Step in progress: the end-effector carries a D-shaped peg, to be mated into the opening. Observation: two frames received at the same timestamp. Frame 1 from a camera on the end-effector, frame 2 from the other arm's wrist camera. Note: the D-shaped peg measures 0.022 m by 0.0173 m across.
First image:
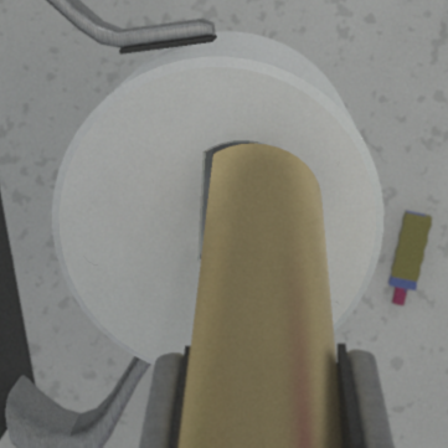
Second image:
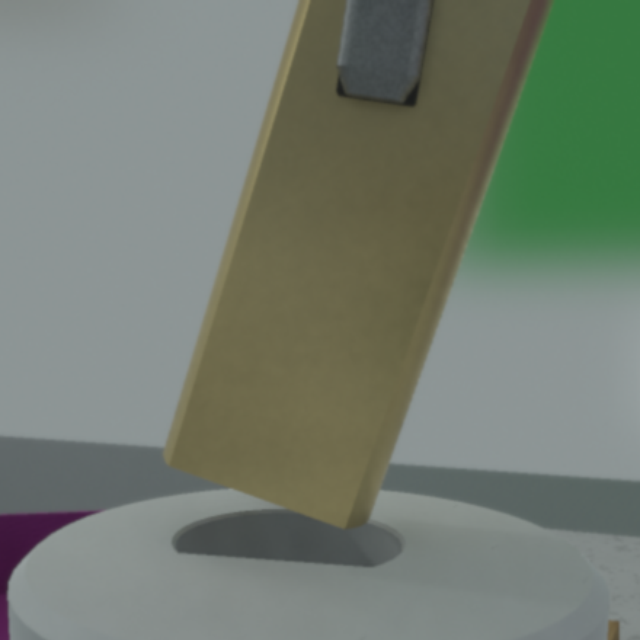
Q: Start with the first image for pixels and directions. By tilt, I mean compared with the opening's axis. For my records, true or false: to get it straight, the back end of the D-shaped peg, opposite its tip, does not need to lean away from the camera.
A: True
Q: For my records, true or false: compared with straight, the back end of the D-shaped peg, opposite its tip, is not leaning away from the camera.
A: False
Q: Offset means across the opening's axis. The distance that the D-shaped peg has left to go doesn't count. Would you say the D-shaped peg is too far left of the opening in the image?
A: No
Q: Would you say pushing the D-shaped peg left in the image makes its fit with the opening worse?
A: No
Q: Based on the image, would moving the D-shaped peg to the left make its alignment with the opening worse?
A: No
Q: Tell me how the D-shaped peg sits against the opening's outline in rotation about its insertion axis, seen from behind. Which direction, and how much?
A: Counterclockwise, 3 degrees
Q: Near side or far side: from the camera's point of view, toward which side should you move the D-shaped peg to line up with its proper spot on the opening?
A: Far side
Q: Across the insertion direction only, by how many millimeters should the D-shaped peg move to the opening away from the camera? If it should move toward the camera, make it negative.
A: +2.6 mm
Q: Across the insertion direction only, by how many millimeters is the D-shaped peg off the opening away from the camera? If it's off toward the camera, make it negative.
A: -2.6 mm
